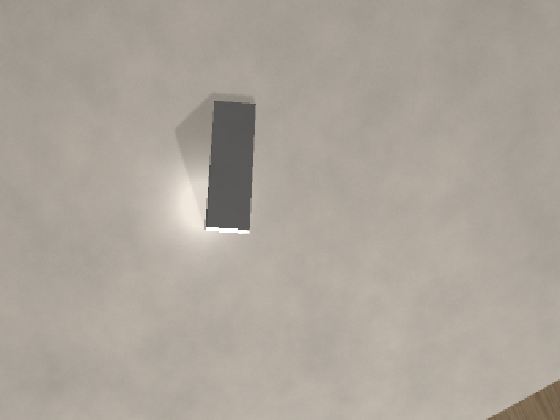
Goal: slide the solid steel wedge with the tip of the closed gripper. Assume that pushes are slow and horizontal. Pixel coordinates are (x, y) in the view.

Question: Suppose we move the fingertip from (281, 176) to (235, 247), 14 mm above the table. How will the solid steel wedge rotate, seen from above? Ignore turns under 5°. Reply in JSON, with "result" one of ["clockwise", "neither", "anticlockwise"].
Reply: {"result": "clockwise"}
